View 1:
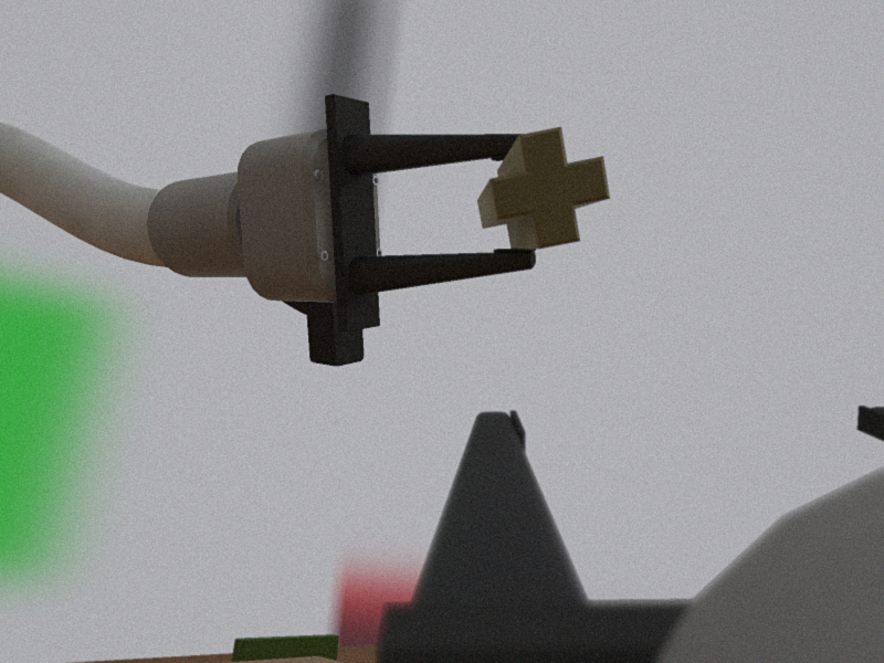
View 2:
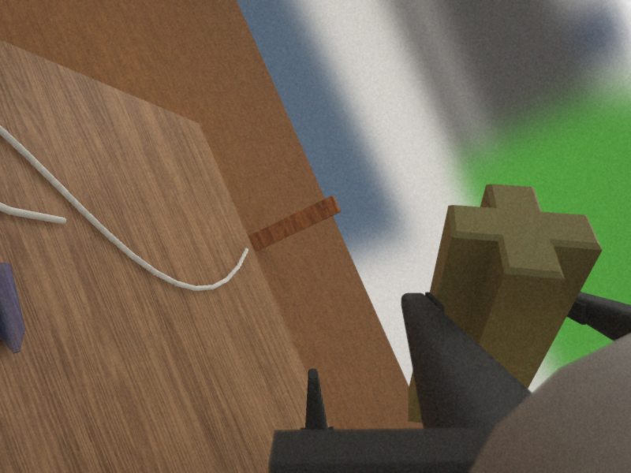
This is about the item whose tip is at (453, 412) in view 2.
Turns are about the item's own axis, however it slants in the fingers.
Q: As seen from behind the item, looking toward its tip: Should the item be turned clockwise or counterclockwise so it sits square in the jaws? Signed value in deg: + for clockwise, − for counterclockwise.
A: -9
